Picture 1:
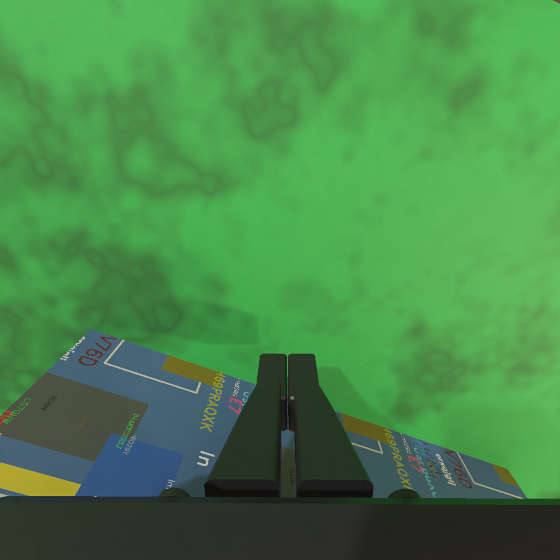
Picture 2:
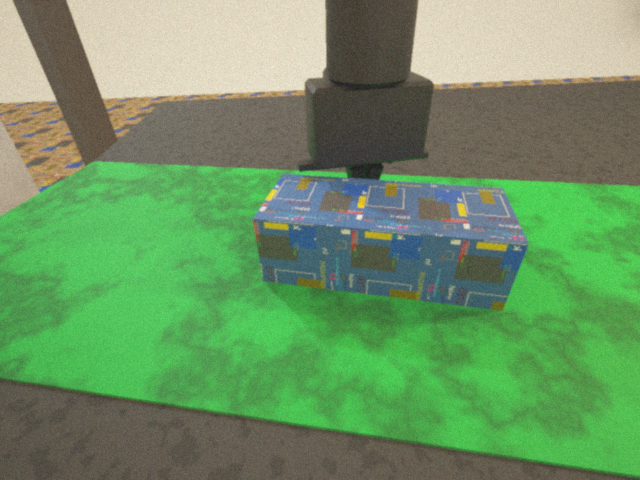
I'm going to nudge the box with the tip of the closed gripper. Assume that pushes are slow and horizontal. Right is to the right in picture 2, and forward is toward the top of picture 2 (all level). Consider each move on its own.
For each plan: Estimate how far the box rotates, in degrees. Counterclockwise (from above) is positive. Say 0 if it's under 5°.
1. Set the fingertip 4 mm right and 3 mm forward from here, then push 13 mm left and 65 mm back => 30
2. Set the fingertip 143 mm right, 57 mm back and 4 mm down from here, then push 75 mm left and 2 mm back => 0
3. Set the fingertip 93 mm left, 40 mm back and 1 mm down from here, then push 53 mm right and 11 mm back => 0
